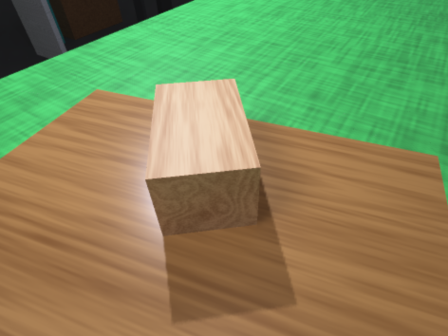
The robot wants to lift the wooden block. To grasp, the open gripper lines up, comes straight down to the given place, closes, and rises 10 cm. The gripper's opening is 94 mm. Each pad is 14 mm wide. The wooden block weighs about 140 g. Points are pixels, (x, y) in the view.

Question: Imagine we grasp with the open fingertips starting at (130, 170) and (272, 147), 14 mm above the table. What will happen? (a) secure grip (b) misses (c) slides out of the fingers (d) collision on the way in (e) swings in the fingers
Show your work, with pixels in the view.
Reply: Way in: clear.
The fingers overlap it by 32 mm from their tips.
Width at the pads: 55 mm
Once gripped, the pads press on it about 5° from head-on.
Weight: about 140 g
Center of mass: (202, 149), 2 mm horizontally from the middle of where it's gripped
The pads can hold that.
Answer: a
